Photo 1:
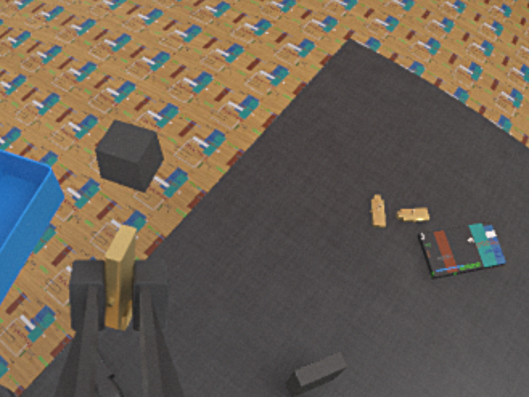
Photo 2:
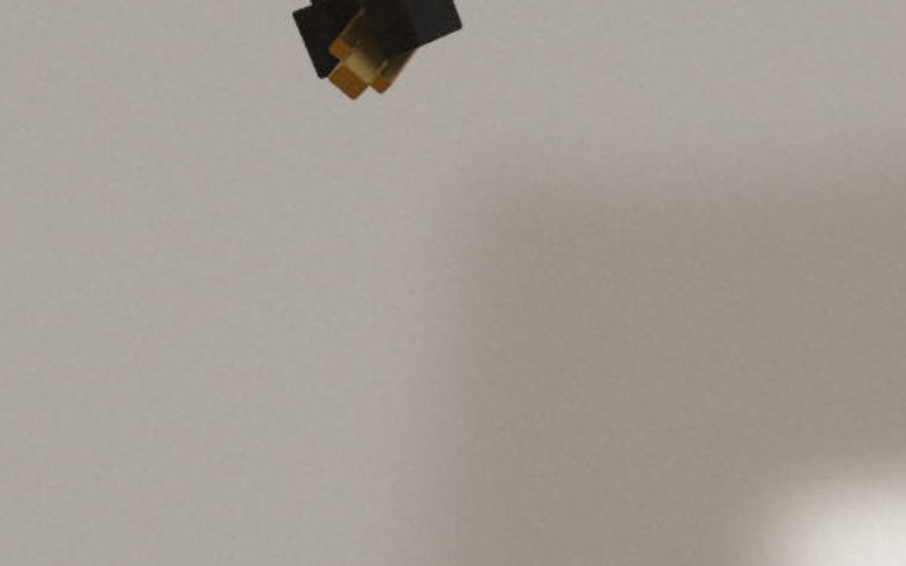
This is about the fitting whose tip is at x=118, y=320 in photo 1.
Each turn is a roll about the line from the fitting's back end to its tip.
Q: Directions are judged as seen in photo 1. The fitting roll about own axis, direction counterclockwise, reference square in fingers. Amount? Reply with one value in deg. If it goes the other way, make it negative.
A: -19.9
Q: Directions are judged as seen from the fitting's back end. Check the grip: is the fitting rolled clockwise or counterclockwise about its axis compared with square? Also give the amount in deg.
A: clockwise, 19.9°
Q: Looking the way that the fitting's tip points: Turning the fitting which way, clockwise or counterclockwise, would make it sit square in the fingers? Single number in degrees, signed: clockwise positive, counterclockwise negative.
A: -19.9
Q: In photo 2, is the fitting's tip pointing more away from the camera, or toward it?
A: toward
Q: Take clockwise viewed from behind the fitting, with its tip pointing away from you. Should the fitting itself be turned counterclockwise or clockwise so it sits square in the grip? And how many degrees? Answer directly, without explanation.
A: counterclockwise, 19.9°
